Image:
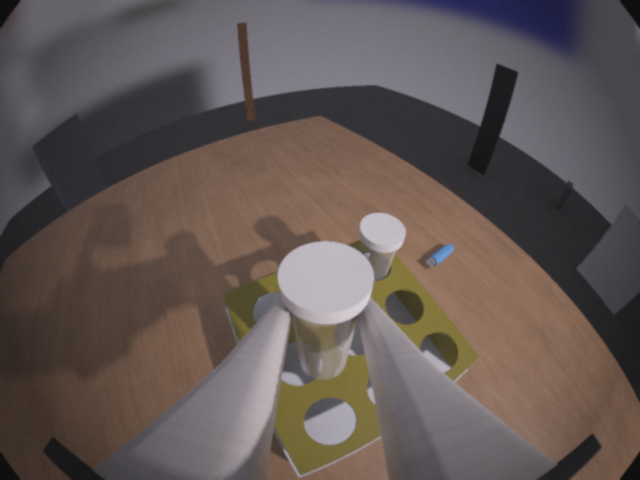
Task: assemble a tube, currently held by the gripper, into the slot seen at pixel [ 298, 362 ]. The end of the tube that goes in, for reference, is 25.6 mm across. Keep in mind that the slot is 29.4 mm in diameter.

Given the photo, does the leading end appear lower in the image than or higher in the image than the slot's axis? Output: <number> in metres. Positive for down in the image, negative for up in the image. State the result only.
0.0009
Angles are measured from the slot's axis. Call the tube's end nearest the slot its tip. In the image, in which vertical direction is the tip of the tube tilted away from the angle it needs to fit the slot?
Down
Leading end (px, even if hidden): (323, 359)
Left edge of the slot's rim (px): (274, 361)
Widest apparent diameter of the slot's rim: 48 px
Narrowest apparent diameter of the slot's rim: 45 px
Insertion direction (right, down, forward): [-0.01, 0.68, 0.73]
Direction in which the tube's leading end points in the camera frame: [0.00, 0.78, 0.63]
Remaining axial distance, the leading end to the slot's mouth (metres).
Unclear from nearly end-on: roughly 0.0080 to 0.0240 m. A side view would settle it.
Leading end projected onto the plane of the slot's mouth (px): (322, 364)
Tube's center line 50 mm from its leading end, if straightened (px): (325, 326)
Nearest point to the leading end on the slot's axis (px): (296, 357)
